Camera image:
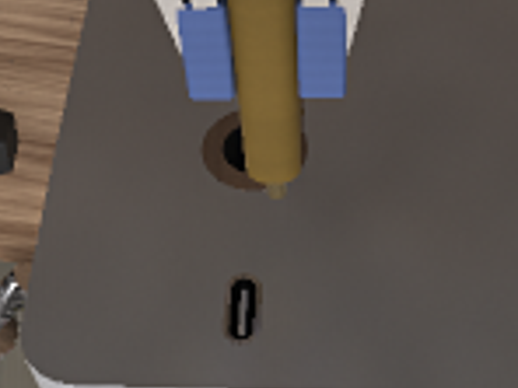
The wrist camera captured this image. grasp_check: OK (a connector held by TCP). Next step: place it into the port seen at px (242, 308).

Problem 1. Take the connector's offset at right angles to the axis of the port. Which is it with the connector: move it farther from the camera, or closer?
Move it closer to the camera, 15.4 mm.
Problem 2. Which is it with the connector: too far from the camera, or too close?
Too far from the camera, 15.4 mm.
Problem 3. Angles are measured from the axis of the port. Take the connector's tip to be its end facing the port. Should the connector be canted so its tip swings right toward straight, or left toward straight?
Left
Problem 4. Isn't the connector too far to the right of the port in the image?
Yes
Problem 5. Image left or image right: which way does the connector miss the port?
Image right
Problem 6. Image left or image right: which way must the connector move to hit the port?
Image left
